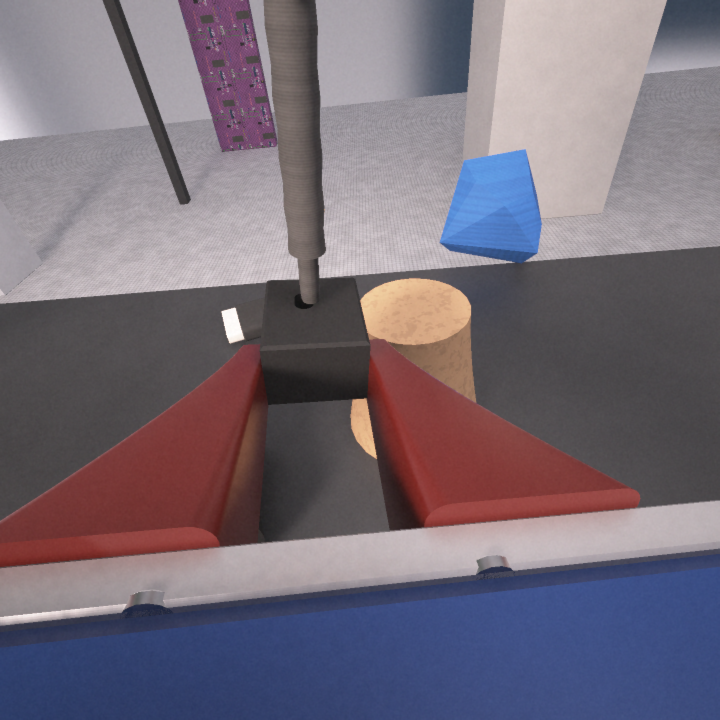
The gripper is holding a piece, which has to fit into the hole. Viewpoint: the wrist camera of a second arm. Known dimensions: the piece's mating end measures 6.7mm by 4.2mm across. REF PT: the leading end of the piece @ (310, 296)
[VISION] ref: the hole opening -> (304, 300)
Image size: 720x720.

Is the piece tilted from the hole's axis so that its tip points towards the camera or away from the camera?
Away

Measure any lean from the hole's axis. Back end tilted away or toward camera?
toward

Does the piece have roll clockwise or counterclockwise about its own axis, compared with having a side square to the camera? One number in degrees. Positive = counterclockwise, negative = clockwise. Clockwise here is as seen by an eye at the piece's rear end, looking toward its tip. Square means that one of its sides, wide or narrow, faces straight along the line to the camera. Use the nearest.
6

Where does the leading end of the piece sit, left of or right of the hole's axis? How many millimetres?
Right, 1.5 mm

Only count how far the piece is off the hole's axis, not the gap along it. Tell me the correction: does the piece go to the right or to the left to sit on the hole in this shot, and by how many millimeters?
To the left, 1.5 millimeters

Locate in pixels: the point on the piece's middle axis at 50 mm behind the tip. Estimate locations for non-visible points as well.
(290, 9)

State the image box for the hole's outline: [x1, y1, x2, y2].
[294, 293, 313, 309]

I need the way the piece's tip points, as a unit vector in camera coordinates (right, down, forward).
[-0.02, 0.73, 0.68]

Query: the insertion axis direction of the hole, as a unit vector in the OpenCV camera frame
[-0.03, 0.77, 0.64]

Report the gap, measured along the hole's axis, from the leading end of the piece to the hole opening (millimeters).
1.3 mm

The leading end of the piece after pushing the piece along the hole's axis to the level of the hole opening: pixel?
(310, 300)
